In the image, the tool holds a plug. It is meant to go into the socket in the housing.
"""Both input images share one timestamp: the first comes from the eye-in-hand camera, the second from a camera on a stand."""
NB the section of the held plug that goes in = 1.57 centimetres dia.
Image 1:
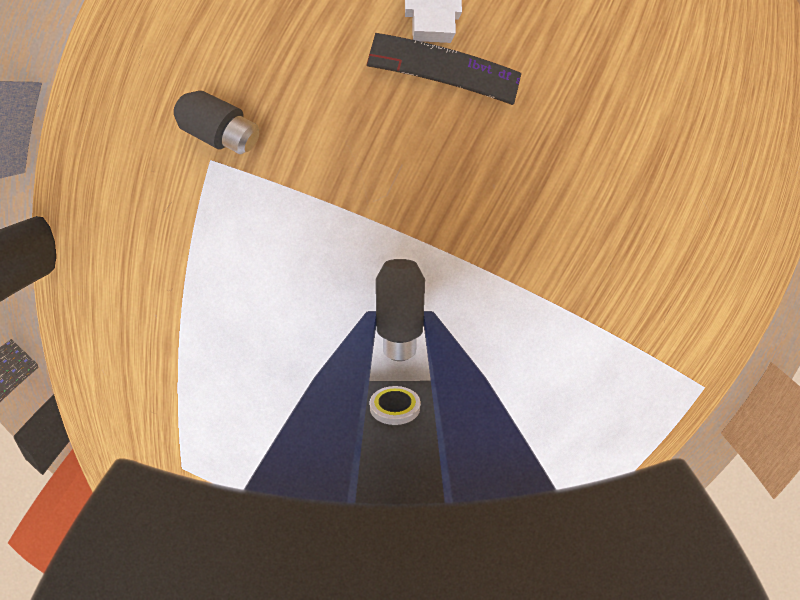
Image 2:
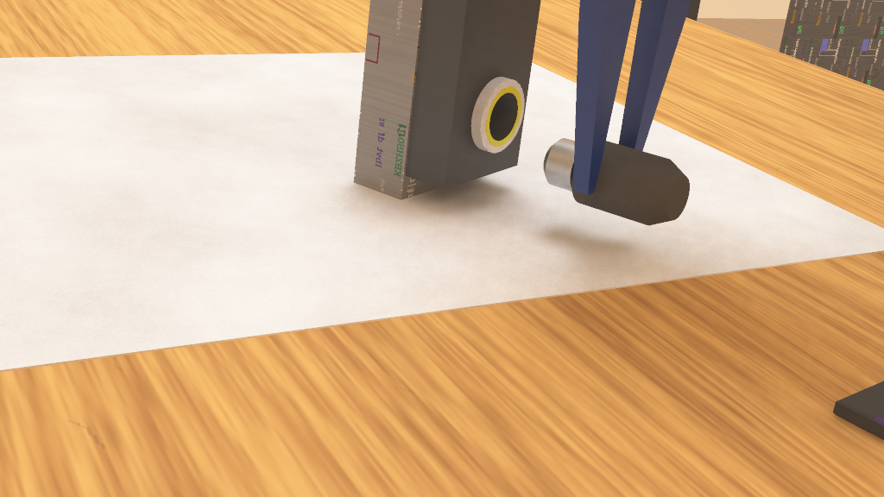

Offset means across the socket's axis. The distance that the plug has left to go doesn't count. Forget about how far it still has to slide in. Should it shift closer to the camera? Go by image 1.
Yes
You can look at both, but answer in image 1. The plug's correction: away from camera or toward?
Toward the camera.
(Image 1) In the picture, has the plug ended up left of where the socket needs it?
No
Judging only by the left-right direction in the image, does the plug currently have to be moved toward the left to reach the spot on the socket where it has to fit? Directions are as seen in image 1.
Yes
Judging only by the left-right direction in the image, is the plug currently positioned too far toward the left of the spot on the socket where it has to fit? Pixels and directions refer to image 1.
No
